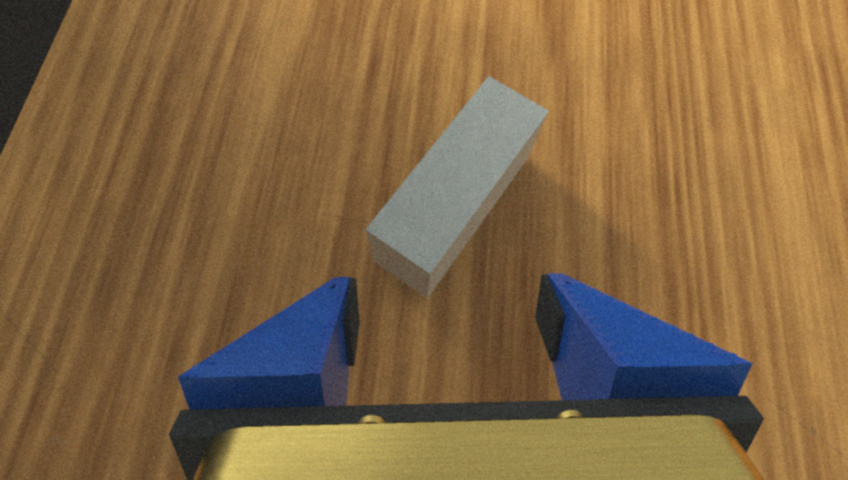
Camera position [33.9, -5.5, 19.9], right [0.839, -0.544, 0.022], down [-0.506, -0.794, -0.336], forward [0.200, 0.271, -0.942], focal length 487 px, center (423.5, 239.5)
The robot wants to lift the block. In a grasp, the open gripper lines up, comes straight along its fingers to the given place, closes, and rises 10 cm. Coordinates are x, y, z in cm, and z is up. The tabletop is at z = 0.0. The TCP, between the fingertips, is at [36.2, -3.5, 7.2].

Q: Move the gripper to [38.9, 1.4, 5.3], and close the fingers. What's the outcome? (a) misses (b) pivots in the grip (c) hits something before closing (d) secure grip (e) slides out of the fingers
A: a

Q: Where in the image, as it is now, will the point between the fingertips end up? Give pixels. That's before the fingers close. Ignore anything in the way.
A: [429, 148]

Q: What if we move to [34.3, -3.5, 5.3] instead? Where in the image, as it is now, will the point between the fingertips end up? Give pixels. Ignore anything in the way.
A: [389, 346]

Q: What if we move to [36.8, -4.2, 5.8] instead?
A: [475, 317]

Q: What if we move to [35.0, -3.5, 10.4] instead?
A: [409, 293]

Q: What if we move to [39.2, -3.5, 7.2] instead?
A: [535, 242]

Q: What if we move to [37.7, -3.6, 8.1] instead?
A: [499, 260]

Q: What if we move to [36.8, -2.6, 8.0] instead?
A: [449, 252]
